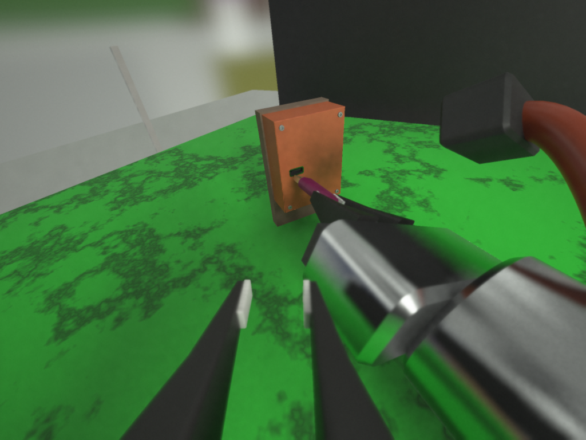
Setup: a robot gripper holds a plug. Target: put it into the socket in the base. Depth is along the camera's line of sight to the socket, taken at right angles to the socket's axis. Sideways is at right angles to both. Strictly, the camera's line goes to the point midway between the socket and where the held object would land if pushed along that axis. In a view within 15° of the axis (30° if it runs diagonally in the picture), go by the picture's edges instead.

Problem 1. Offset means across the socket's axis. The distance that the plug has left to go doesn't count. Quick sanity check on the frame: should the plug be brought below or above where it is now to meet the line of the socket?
Above
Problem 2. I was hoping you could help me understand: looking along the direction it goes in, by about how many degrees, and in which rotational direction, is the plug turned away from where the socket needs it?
26° clockwise
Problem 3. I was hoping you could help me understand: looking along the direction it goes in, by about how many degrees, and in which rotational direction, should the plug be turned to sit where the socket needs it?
26° counterclockwise
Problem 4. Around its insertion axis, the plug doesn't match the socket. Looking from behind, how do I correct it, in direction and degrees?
Counter-clockwise by 26°
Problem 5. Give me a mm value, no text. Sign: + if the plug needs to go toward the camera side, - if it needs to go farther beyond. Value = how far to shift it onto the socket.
4
